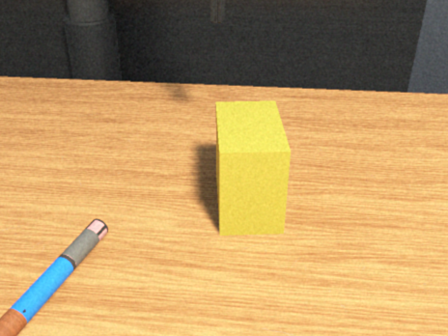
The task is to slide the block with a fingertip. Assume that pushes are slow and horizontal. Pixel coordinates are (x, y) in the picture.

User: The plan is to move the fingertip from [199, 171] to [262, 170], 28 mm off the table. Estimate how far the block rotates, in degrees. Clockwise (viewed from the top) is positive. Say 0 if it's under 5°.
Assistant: 37
